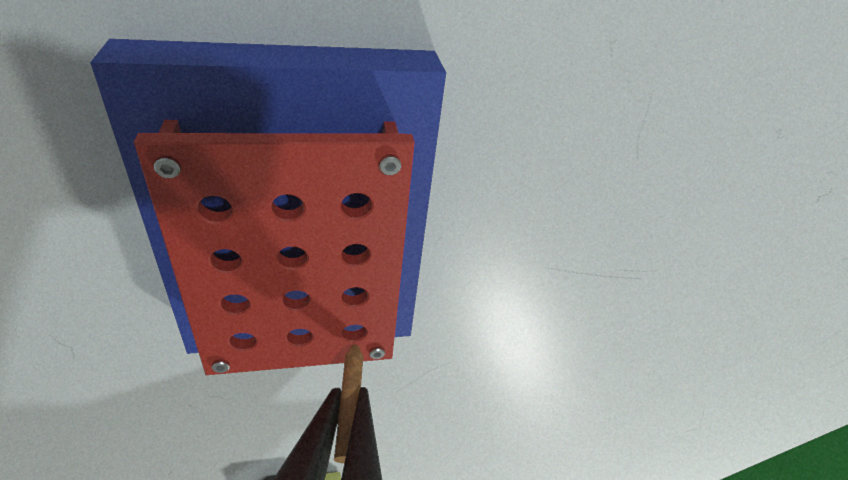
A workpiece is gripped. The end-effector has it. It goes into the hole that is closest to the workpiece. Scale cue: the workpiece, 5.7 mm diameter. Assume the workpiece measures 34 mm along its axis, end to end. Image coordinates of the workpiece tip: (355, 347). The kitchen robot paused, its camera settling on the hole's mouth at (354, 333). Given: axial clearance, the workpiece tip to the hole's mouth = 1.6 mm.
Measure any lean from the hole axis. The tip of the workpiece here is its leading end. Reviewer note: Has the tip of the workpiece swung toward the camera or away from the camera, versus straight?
The tip has swung 7° toward the camera.
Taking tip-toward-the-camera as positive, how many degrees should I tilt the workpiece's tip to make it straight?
-7 degrees
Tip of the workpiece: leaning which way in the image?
Right
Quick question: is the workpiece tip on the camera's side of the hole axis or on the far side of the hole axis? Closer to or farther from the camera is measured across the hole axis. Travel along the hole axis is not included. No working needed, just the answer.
Far side
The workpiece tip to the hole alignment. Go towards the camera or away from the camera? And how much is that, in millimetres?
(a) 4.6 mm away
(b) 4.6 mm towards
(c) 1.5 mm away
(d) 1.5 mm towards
b
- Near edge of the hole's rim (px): (353, 325)
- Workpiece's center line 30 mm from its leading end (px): (345, 443)
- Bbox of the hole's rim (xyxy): [341, 325, 366, 341]
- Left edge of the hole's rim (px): (341, 335)
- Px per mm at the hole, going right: 3.3
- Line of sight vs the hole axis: 51°
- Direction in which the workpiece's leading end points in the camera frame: [-0.01, -0.75, 0.67]
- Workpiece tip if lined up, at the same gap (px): (354, 337)
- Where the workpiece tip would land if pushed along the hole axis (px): (354, 342)
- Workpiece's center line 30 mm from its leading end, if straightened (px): (363, 436)
